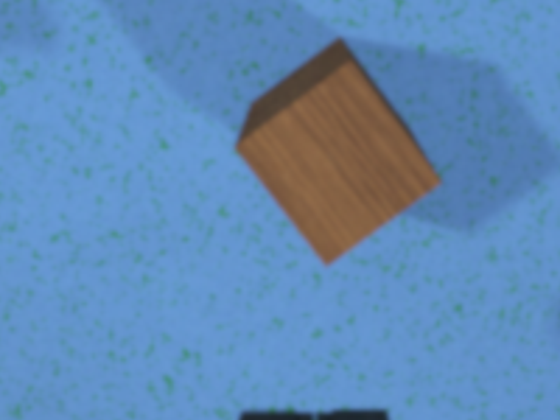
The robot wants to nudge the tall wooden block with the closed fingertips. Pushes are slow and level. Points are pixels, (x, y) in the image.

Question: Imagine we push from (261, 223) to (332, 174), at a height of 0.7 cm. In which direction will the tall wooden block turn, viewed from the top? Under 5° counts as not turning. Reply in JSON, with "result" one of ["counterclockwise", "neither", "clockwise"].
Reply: {"result": "counterclockwise"}

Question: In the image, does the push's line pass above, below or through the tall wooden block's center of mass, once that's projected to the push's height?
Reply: Below it

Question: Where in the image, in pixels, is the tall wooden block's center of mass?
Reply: (334, 137)

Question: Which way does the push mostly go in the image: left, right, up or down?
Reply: right
